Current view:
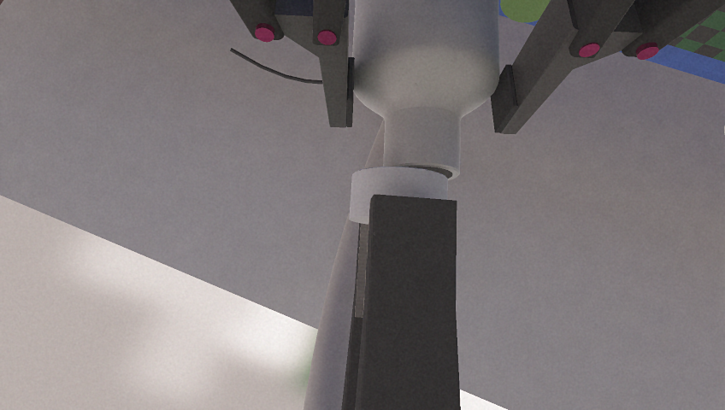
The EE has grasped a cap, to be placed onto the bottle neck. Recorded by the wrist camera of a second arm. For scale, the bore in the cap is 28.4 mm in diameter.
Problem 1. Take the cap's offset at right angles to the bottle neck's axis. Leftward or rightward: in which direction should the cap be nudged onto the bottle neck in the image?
Rightward

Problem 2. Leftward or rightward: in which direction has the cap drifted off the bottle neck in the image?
Leftward
